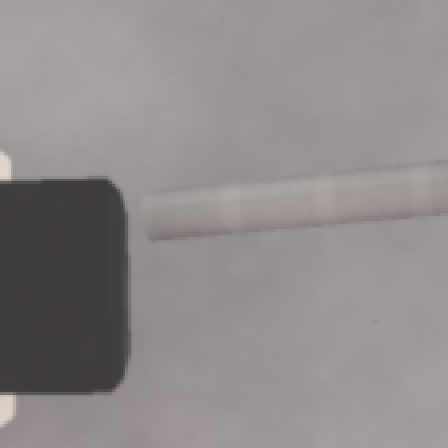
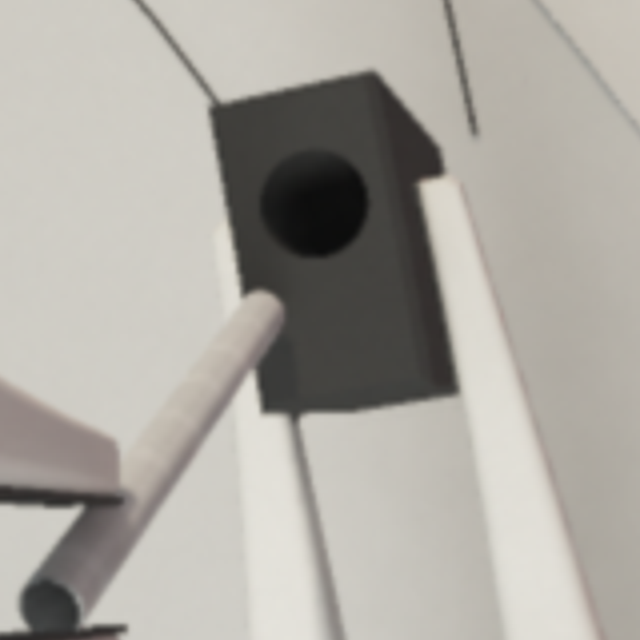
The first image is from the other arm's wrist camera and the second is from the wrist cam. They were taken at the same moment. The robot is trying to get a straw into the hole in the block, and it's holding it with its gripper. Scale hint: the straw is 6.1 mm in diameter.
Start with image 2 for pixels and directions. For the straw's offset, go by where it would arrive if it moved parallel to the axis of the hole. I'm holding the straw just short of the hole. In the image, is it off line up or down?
down
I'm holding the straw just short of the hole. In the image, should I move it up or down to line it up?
up
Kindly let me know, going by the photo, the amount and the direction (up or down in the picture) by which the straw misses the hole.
Down, 14.9 mm
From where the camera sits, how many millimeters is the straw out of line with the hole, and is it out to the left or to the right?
6.5 mm, to the left
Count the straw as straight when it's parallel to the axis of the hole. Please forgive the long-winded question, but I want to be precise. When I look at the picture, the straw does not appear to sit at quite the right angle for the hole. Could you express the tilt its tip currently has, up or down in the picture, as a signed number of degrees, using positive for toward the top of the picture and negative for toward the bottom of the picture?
+21°
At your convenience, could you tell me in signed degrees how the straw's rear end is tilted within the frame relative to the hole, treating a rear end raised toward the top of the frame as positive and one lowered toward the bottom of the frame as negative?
-21°
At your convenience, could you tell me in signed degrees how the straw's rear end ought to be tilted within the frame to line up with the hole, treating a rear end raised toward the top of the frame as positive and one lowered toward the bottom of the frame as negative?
+21°
